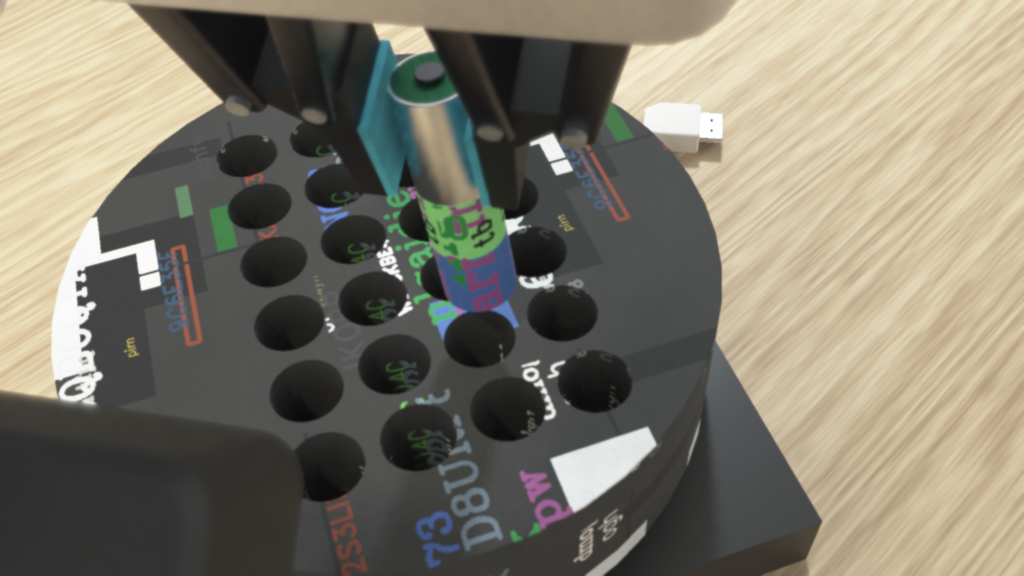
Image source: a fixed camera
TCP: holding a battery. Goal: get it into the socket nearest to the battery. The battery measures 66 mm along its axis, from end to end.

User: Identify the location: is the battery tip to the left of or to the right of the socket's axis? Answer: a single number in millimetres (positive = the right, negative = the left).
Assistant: 2

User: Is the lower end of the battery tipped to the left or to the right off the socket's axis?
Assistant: right

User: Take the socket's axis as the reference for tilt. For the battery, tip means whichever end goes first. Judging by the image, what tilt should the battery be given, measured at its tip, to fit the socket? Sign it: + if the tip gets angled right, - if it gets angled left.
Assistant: -5°

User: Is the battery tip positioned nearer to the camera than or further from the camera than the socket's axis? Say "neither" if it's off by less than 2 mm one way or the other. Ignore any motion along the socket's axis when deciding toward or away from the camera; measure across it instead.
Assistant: further

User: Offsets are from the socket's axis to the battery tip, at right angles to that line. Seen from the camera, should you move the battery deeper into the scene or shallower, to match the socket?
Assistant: Shallower

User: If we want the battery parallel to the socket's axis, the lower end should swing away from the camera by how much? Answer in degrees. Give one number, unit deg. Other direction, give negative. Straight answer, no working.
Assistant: 2

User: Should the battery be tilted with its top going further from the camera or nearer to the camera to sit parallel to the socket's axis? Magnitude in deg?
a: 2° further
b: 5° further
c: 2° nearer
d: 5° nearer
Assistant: c
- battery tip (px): (480, 284)
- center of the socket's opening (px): (479, 337)
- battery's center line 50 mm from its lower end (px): (443, 132)
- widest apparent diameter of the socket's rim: 72 px
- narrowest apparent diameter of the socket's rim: 58 px
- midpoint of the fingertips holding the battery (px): (448, 159)
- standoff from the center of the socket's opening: 15 mm
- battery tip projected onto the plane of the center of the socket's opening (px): (484, 320)
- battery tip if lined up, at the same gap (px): (475, 302)
